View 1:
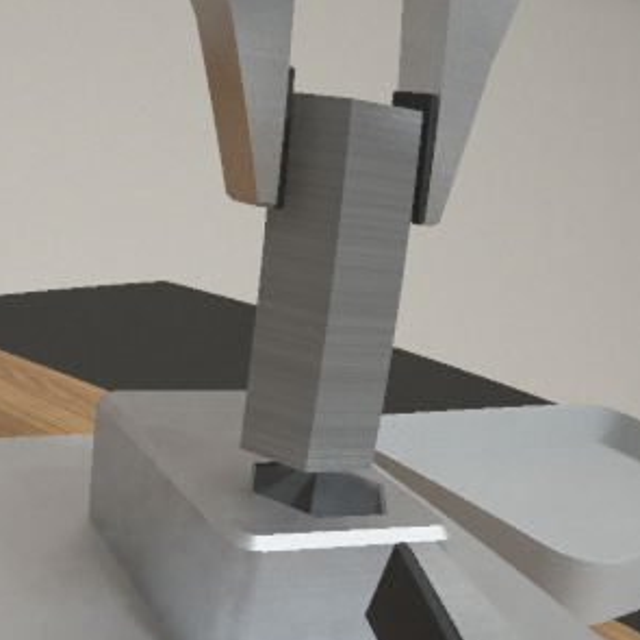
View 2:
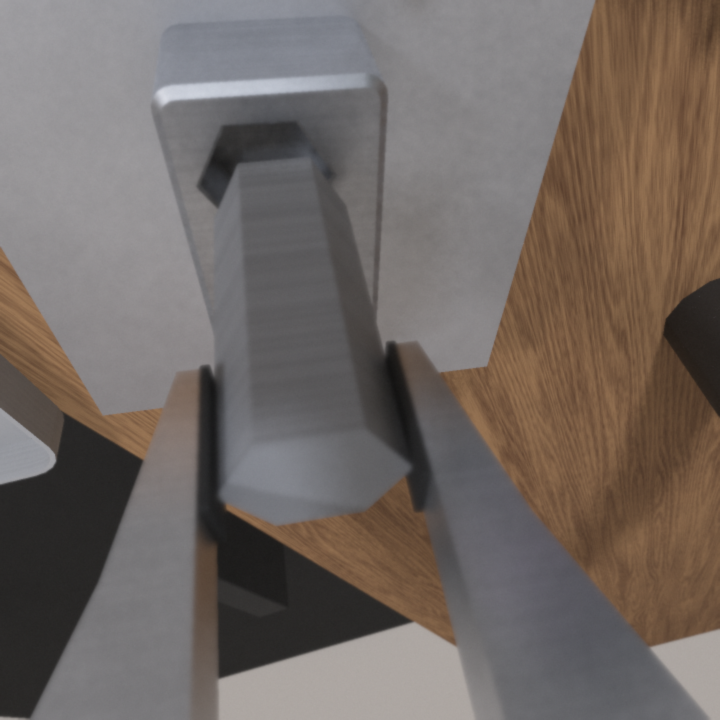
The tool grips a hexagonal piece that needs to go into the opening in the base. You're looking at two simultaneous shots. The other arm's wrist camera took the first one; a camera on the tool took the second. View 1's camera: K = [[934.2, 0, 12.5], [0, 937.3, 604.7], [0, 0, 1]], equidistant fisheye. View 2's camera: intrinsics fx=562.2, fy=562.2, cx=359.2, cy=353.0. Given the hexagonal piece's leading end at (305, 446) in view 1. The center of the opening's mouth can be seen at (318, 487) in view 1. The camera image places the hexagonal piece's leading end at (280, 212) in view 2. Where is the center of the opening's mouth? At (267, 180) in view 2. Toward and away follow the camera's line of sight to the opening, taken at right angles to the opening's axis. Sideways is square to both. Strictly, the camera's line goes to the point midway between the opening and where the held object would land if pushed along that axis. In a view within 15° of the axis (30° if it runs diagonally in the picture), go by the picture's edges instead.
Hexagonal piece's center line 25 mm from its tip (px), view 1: (324, 317)
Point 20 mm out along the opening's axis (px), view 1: (334, 385)
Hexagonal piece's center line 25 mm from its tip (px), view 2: (291, 292)
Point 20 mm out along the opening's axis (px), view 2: (273, 238)
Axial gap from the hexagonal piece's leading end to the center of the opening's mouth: 7 mm
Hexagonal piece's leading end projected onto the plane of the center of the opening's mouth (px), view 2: (278, 193)
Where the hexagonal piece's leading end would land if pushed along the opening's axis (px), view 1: (300, 480)
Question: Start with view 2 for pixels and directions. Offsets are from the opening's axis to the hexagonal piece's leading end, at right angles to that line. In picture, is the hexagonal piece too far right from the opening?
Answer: Yes
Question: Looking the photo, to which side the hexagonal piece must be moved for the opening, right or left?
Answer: Left
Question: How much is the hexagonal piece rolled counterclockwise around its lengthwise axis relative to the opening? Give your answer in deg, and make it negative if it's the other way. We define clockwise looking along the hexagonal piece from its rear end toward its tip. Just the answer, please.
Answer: 0.8
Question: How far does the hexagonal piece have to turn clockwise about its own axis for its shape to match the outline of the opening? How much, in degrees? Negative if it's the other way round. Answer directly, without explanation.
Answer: 0.8
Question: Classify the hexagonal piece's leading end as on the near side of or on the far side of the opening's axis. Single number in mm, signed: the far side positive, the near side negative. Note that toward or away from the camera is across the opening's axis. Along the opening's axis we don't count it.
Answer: 4
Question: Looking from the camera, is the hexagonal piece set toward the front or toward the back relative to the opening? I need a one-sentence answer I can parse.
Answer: It is set toward the back.
